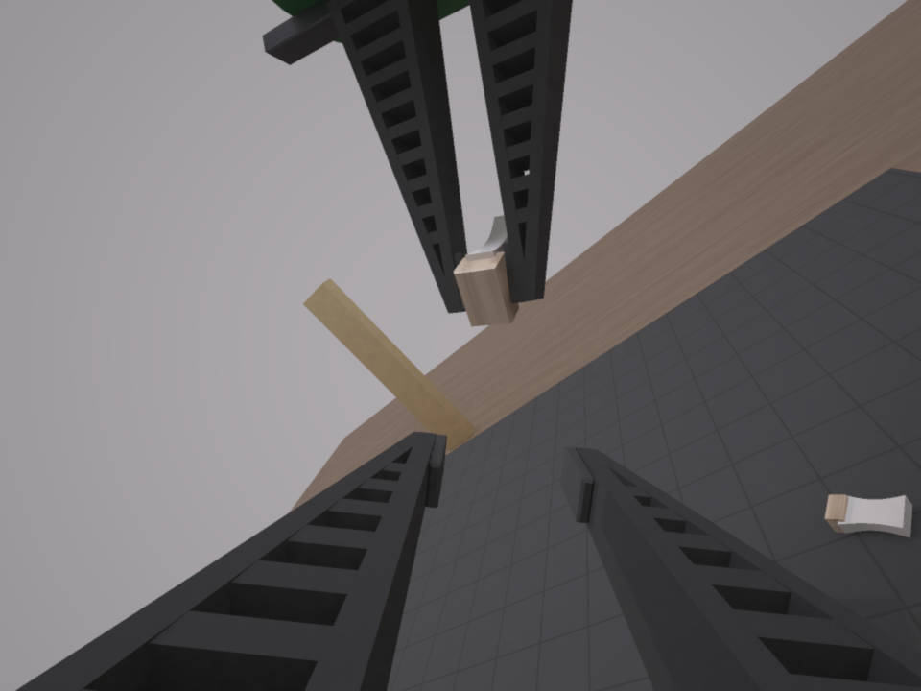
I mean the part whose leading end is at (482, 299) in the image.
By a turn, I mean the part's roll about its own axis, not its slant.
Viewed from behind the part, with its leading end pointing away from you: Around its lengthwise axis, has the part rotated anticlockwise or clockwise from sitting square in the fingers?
Anticlockwise
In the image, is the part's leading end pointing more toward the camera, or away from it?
Toward
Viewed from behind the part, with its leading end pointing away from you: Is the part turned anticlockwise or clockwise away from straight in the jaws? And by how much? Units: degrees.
Anticlockwise, 4°
